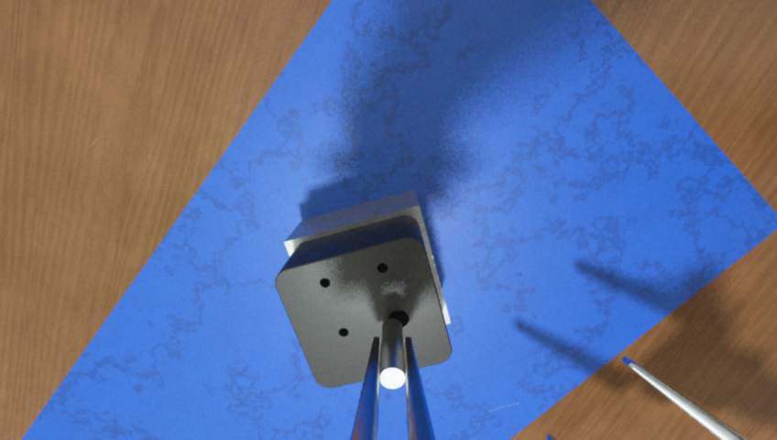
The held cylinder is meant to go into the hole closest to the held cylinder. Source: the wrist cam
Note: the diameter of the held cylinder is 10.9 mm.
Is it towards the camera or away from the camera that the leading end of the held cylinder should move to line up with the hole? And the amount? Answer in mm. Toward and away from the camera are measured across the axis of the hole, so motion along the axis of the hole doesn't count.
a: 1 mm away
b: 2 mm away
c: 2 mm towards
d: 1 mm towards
c
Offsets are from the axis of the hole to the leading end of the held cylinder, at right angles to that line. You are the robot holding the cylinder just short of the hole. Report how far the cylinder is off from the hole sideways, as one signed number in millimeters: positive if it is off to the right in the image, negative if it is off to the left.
-4 mm
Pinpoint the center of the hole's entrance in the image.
x=398, y=319
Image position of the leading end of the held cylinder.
x=392, y=327
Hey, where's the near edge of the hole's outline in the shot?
x=398, y=309
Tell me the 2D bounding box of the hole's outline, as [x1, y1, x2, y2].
[388, 309, 409, 327]
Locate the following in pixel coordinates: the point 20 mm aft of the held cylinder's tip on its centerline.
x=392, y=352
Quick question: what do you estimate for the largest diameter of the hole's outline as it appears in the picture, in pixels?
21
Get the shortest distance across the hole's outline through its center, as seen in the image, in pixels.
18
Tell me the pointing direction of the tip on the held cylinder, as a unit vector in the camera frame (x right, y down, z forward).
[0.01, -0.30, 0.95]
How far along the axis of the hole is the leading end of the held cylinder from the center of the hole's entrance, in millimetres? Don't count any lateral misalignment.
5 mm
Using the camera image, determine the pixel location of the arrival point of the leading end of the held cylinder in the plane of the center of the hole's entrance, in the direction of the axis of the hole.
x=392, y=321
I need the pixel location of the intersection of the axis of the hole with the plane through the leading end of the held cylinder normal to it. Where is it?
x=398, y=324
